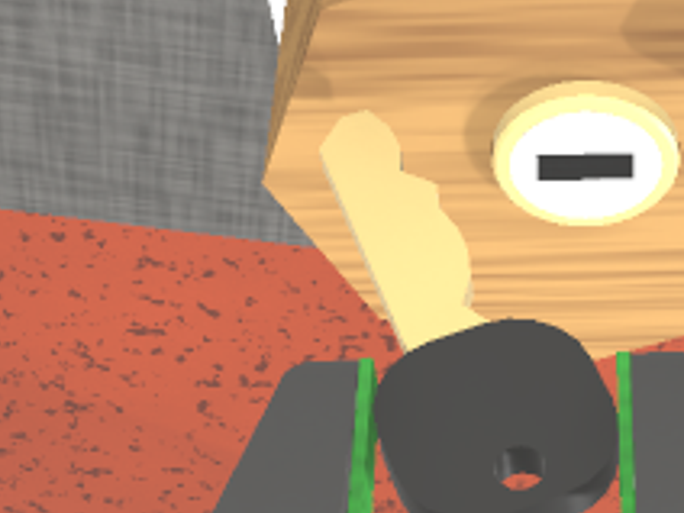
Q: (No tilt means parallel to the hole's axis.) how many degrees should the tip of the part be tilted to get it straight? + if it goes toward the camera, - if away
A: +3°

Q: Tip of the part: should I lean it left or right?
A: Right.

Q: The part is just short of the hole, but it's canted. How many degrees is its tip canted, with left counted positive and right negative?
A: +21°

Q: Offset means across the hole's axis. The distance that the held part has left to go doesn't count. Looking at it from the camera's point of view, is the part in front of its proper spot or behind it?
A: front

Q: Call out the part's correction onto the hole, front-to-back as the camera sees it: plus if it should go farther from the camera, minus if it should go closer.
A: +4.8 mm

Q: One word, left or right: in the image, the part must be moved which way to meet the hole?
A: right

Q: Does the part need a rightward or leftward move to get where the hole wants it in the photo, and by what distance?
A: Rightward, 21.2 mm
